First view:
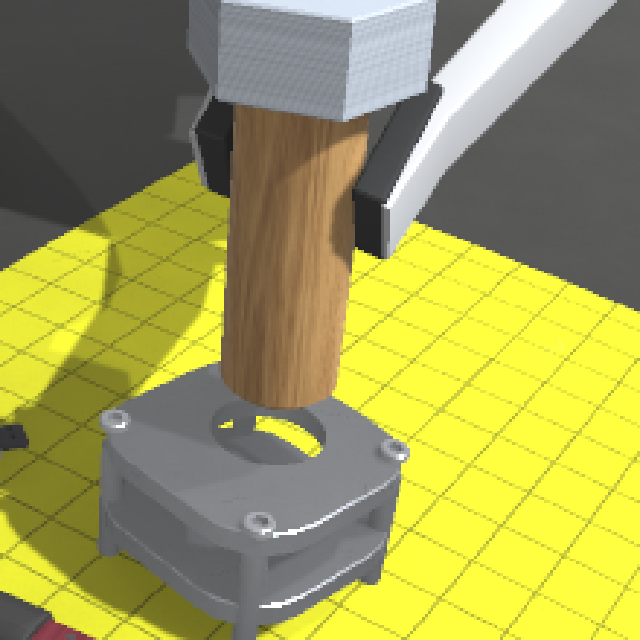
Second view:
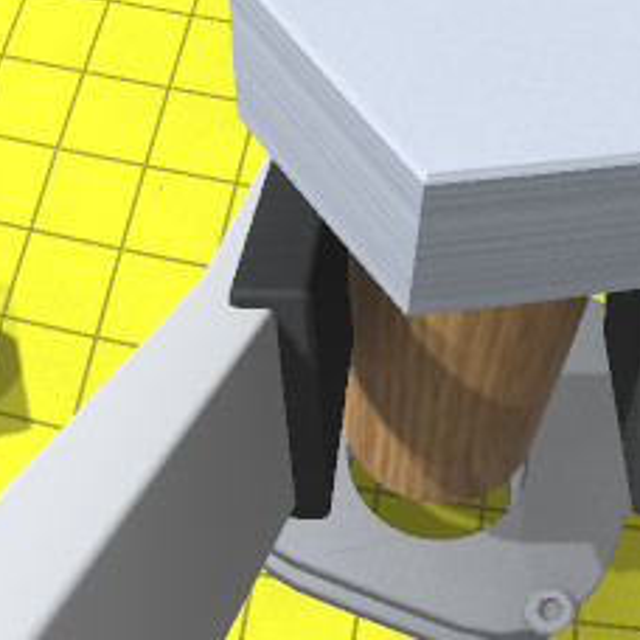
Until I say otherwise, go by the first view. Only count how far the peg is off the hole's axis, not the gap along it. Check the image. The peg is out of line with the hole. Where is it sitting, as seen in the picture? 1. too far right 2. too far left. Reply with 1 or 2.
1
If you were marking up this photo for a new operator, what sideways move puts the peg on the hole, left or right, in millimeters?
Left, 0.7 mm
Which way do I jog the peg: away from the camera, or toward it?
away
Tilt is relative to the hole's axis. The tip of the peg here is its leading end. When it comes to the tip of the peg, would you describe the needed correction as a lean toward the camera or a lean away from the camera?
Toward
